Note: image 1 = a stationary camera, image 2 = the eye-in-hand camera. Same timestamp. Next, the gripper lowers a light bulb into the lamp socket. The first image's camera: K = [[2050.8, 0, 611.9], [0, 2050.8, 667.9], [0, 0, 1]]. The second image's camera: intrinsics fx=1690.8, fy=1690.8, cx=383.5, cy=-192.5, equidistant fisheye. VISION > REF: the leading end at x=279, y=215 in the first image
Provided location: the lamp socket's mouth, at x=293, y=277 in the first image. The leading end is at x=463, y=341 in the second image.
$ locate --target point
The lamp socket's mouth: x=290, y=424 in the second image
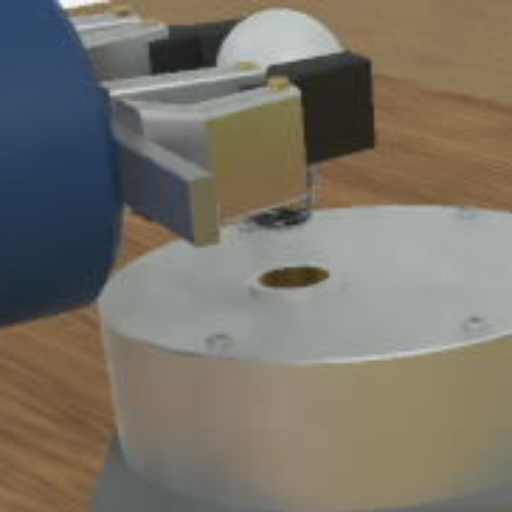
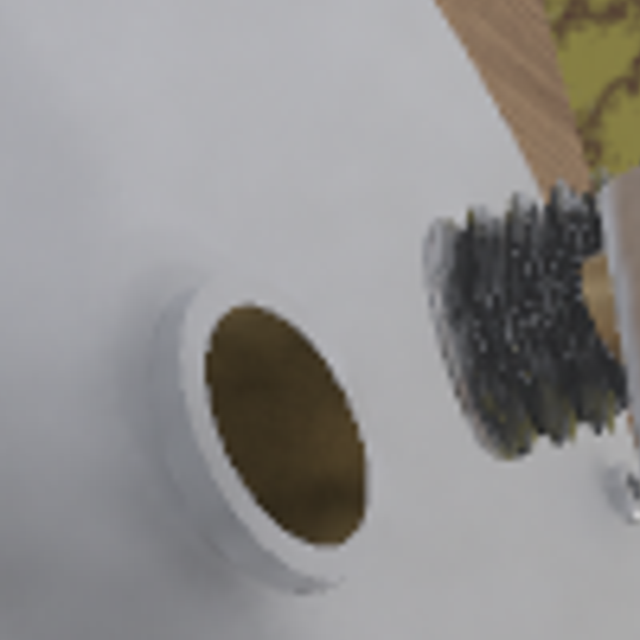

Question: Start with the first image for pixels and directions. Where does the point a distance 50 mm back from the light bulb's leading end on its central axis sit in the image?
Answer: x=283, y=24
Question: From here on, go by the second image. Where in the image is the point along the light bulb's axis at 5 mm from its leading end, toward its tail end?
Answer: x=538, y=320
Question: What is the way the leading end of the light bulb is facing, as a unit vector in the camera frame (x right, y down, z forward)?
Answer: [-0.94, 0.32, 0.14]
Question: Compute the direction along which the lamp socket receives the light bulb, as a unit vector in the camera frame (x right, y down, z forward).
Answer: [-0.81, 0.50, 0.31]
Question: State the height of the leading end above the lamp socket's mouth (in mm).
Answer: 15.5 mm
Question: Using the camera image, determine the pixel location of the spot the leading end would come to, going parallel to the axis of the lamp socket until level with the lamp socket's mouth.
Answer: x=272, y=426
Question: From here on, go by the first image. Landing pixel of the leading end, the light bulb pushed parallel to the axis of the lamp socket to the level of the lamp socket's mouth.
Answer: x=286, y=276
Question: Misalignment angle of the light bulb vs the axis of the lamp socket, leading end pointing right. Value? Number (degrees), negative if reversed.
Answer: -7
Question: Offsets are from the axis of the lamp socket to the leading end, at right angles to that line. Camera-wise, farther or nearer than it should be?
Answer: Farther
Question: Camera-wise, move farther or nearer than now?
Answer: Nearer
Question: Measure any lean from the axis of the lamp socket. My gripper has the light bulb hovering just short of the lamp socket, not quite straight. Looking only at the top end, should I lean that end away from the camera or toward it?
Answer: Away from the camera.
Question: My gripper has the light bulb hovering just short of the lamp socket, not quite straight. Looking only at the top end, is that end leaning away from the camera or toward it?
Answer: Toward the camera.
